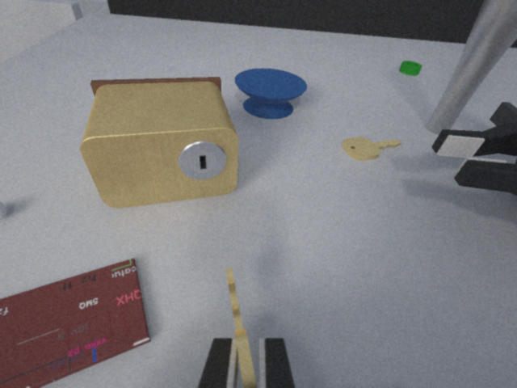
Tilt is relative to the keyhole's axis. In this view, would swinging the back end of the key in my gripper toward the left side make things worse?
Yes
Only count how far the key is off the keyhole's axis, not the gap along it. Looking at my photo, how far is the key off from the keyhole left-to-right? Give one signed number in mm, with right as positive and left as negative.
+1 mm
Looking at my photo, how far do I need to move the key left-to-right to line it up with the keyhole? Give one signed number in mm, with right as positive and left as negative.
-1 mm
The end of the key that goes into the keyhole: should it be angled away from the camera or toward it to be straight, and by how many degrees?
Away from the camera, 2.7°
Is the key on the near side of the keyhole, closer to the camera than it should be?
No
